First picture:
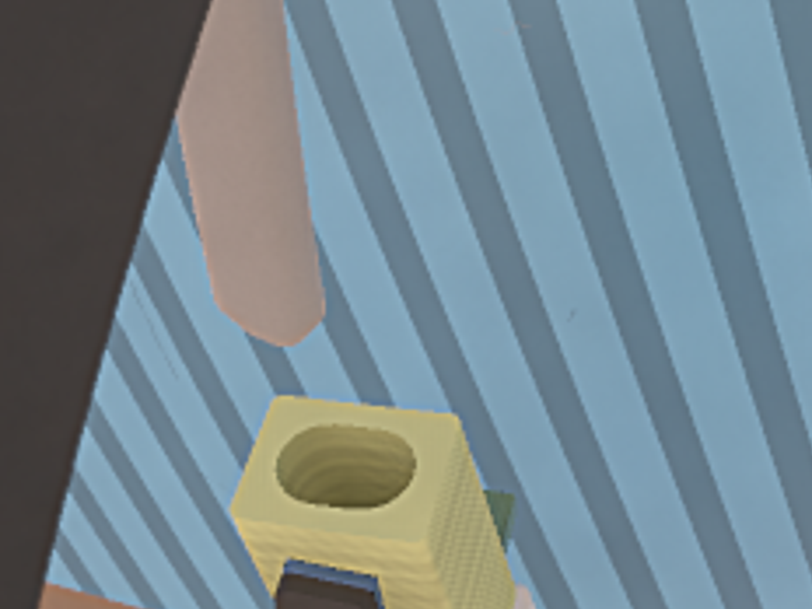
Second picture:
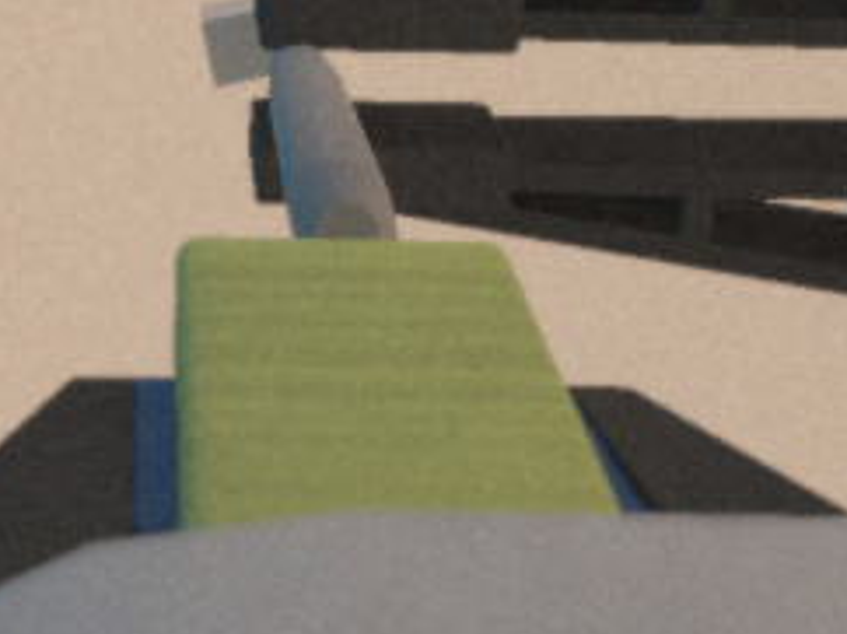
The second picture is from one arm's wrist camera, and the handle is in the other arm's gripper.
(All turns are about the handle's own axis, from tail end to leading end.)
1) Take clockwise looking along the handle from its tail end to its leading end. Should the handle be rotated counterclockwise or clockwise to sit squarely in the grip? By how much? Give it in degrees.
counterclockwise, 14 degrees
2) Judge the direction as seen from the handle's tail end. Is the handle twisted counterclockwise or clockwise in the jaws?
clockwise
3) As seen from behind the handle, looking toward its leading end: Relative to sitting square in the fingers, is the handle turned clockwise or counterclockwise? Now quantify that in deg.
clockwise, 14 degrees
